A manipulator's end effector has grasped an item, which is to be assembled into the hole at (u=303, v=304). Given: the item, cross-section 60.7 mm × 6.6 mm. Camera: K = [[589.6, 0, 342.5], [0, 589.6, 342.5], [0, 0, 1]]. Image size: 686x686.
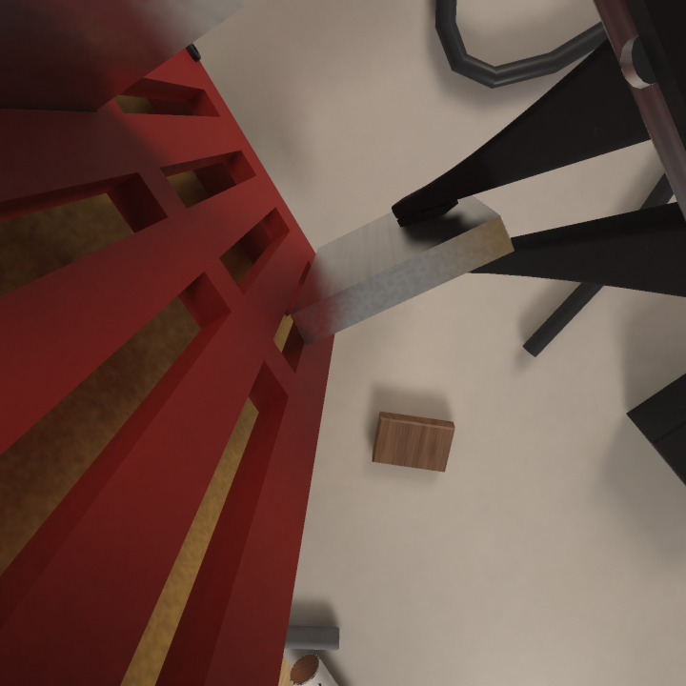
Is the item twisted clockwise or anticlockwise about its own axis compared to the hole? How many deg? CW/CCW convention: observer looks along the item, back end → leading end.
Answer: 0 degrees
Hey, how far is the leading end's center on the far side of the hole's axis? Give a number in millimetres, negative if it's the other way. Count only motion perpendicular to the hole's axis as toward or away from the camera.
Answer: 8.2
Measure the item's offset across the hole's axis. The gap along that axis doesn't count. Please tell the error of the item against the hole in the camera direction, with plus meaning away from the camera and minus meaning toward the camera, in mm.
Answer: +8.2 mm
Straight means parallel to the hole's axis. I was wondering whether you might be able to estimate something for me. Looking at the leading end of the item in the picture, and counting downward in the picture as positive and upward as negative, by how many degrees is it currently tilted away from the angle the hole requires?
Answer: -4°
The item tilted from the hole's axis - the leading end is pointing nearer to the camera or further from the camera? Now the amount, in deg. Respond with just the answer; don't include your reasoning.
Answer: Nearer, 1 degree
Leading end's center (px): [313, 287]
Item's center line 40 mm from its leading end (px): [476, 209]
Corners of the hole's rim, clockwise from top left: [308, 260], [321, 283], [295, 374], [272, 340]
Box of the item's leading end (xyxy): [289, 248, 328, 346]
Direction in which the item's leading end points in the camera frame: [-0.89, 0.41, 0.19]
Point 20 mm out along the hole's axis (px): [383, 260]
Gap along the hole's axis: 2.2 mm
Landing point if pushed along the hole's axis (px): [305, 291]
